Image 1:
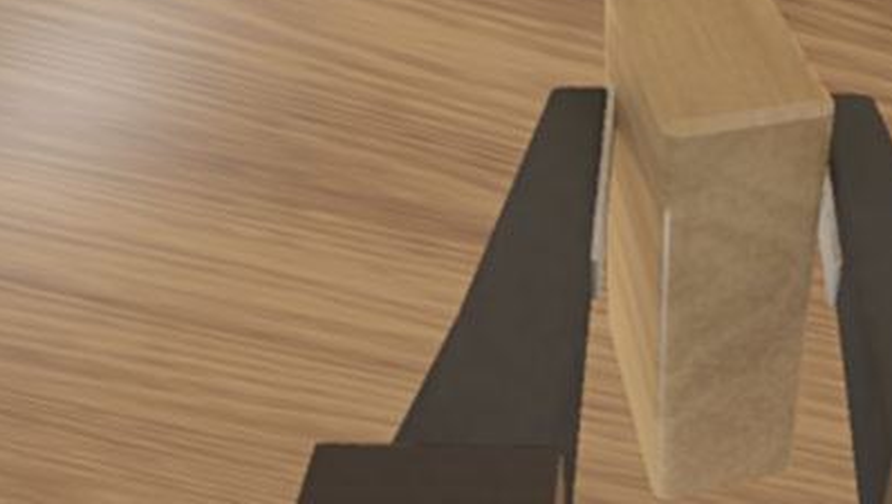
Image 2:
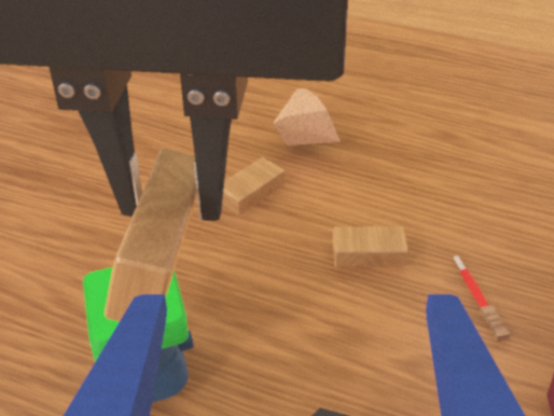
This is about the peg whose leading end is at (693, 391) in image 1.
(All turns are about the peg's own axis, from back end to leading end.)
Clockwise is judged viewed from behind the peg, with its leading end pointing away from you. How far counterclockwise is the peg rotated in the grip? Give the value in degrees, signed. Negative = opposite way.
+15
